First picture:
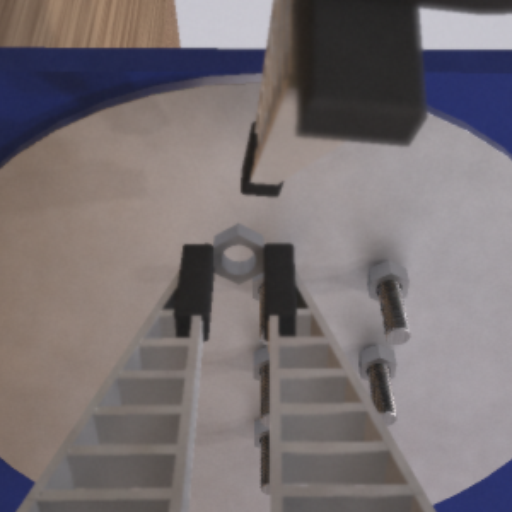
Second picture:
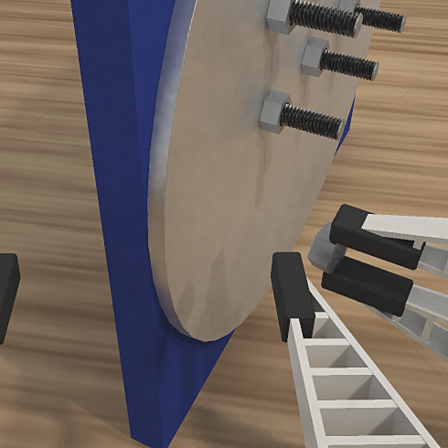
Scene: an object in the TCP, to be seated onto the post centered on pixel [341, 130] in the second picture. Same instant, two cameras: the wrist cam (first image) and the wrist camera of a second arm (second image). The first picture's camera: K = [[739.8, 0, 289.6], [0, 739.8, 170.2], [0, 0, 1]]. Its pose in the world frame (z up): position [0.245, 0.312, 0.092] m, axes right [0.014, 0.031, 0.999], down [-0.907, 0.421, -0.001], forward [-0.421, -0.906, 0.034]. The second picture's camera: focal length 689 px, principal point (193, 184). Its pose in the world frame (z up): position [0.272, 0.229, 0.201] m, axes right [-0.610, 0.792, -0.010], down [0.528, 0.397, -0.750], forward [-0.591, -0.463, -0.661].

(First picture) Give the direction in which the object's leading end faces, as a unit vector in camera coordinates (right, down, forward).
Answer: [-0.04, -0.40, 0.92]
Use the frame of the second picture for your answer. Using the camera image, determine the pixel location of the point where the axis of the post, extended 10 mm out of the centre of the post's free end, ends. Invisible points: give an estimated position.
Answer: (380, 140)
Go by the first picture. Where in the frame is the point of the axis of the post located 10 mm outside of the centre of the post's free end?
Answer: (272, 372)
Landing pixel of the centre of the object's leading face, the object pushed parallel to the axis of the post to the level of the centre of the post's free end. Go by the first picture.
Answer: (240, 225)
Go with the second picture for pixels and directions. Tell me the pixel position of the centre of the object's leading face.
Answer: (319, 242)
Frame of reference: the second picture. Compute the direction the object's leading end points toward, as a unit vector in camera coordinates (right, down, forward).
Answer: [-0.78, -0.40, 0.49]
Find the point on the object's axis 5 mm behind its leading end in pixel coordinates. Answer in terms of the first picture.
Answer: (238, 259)
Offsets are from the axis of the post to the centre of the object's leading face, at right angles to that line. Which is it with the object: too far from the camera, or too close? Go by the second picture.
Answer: Too close to the camera, 21.1 mm.
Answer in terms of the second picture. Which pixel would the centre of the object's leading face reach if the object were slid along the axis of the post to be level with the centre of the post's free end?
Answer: (291, 233)
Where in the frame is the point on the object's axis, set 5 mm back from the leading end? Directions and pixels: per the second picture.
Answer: (338, 252)
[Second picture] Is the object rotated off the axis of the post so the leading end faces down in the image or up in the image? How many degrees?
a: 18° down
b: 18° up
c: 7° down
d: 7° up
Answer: d
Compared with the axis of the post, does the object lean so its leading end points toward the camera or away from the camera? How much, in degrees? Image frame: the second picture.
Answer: Away, 9°
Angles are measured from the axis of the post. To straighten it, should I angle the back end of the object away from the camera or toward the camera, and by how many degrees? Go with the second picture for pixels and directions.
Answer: Away from the camera, 9 degrees
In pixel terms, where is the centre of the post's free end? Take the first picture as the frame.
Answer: (272, 338)
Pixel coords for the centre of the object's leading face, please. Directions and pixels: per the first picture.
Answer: (239, 247)
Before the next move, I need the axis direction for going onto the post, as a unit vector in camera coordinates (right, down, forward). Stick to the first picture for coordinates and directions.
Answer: [-0.03, -0.58, 0.82]
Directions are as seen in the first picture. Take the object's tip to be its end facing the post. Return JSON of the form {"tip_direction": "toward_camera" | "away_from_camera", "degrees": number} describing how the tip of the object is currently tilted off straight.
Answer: {"tip_direction": "away_from_camera", "degrees": 12}
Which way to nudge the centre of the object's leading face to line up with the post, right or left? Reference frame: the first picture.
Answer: Right
